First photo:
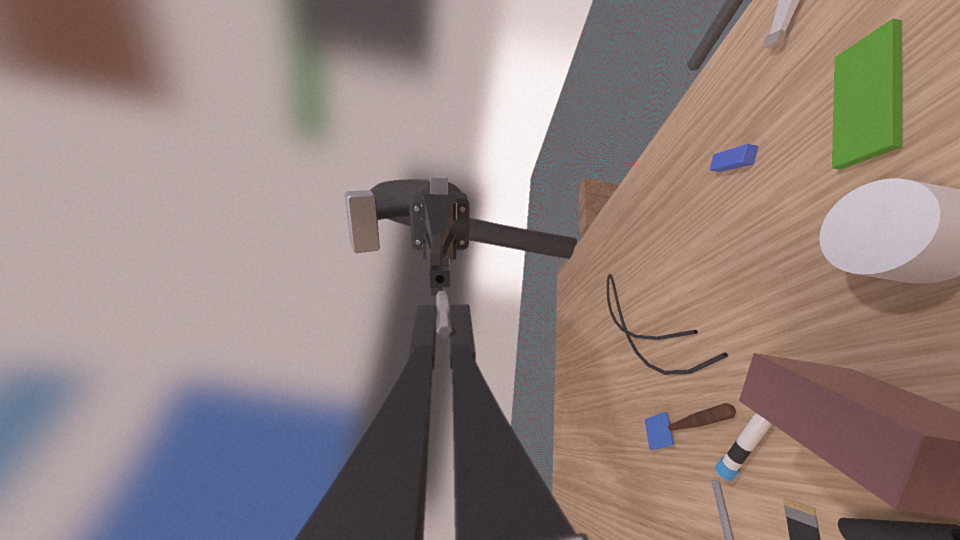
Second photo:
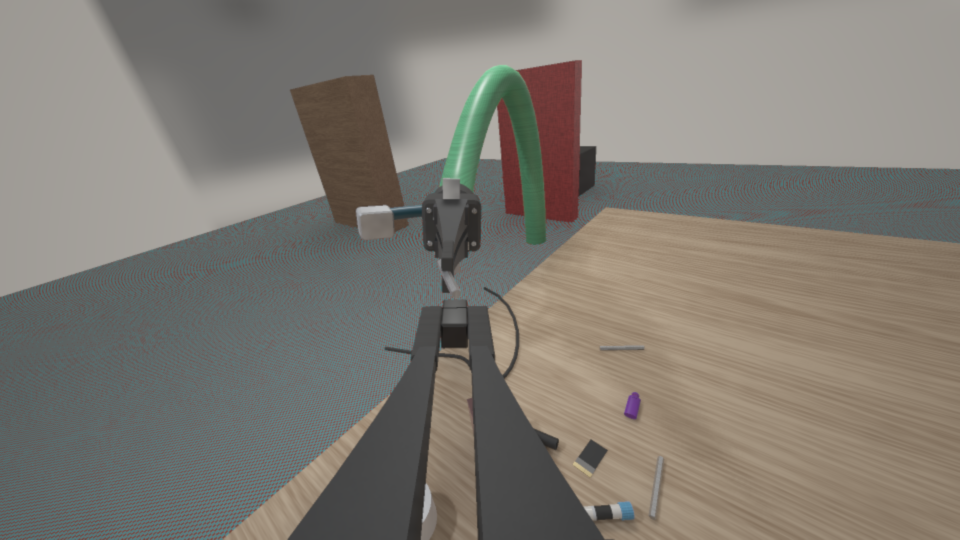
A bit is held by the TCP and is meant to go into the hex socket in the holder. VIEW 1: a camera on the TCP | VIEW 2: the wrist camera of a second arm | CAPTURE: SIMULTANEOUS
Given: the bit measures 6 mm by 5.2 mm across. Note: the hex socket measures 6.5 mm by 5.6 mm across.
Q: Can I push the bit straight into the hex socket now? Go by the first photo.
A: Not yet. Tilt the bit's tail end 12 deg further from the camera, pivoting on its tip. Shift the bit 1.5 mm to the left. Then slide it straight in.
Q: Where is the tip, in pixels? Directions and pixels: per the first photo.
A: (441, 295)
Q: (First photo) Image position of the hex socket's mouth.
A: (440, 279)
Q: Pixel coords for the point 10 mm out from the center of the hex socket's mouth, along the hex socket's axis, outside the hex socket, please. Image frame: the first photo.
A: (439, 285)
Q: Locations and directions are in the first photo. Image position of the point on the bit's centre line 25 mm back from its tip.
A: (442, 307)
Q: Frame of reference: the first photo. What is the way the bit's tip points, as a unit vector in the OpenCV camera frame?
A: [-0.13, -0.17, 0.98]
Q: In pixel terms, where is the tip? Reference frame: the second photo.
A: (456, 294)
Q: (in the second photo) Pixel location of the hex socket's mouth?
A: (455, 310)
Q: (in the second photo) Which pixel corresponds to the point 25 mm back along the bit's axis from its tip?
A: (448, 278)
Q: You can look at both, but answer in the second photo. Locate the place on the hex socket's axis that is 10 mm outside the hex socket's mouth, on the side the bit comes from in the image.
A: (455, 301)
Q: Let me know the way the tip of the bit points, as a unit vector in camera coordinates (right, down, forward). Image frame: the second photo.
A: [0.26, 0.32, -0.91]
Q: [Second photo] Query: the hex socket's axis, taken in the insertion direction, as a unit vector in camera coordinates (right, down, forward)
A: [0.05, 0.37, -0.93]
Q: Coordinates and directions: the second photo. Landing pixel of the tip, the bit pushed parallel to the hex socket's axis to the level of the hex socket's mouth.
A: (455, 313)
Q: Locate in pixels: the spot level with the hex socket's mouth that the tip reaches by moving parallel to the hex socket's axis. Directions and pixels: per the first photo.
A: (442, 279)
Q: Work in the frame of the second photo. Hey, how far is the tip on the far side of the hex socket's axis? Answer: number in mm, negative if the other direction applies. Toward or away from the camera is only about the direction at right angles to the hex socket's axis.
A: 1.5
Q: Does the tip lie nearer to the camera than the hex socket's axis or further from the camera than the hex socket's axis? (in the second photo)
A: further
